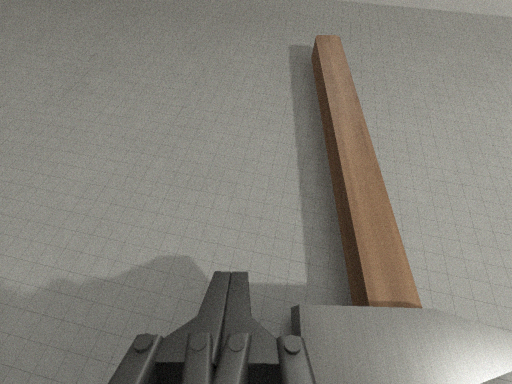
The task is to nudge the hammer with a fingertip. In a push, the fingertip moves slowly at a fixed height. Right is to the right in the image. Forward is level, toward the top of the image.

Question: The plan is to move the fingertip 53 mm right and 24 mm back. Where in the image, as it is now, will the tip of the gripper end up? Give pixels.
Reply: [370, 363]

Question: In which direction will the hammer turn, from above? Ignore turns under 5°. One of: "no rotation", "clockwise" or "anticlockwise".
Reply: anticlockwise

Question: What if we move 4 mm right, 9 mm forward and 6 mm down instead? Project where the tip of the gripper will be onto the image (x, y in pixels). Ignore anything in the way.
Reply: [241, 273]

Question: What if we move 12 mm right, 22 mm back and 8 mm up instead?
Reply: [259, 360]

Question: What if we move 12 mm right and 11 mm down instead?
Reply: [260, 295]
